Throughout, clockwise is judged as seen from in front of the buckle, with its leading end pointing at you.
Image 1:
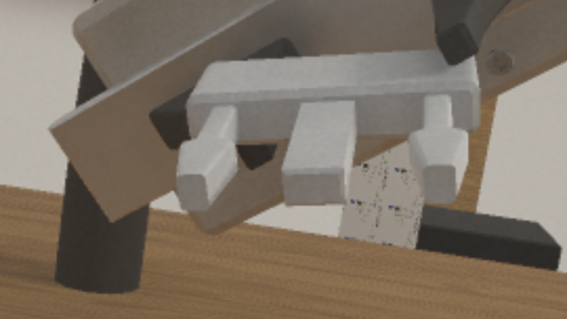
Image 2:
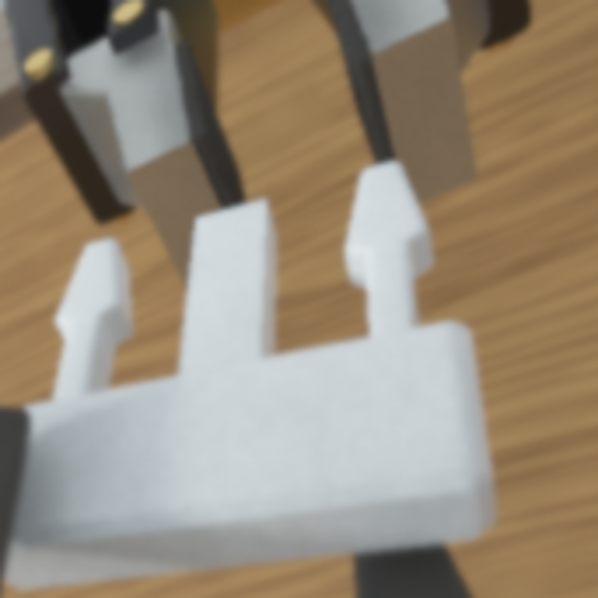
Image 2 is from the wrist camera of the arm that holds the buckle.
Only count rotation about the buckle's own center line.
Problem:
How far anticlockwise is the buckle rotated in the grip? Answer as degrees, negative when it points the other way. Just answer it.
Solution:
-25
